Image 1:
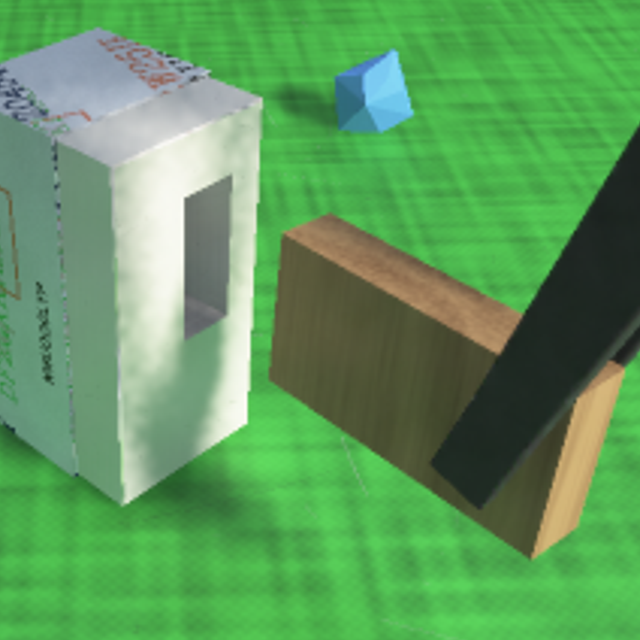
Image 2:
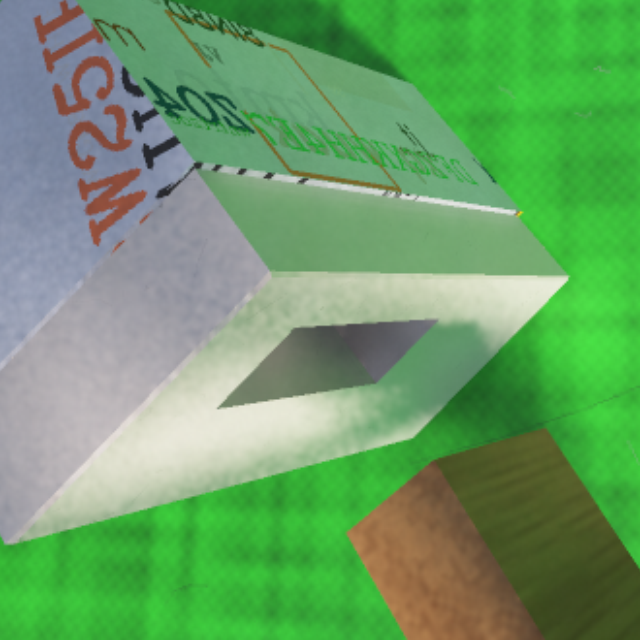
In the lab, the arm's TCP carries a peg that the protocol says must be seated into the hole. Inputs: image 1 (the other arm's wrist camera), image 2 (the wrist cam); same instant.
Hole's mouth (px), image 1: (207, 260)
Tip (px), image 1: (298, 298)
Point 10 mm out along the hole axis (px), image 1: (245, 279)
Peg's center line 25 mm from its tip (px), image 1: (400, 360)
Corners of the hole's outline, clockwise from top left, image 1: (184, 197), (232, 173), (227, 316), (183, 341)
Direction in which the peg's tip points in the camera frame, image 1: [-0.61, -0.46, 0.64]
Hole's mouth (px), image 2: (340, 358)
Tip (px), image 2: (457, 474)
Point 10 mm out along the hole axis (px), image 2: (386, 421)
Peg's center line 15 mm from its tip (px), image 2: (527, 585)
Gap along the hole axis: 21 mm
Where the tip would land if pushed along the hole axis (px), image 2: (358, 342)
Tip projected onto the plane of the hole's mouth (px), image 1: (217, 257)

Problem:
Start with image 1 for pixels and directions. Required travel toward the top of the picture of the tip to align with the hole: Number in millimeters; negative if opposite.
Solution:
-1

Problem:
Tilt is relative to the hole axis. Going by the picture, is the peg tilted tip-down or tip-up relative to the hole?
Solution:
tip-up

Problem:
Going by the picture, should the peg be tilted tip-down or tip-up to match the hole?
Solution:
tip-down

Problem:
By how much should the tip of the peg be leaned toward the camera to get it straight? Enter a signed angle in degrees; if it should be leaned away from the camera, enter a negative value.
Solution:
4°

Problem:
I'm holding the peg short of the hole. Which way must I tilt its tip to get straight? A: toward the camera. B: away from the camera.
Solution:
A

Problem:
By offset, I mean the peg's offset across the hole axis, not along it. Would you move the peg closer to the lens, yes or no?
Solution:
Yes

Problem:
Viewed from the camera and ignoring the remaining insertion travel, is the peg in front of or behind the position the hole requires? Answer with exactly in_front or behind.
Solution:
behind

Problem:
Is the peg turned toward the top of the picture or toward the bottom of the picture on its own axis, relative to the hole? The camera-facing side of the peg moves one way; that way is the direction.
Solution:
Up
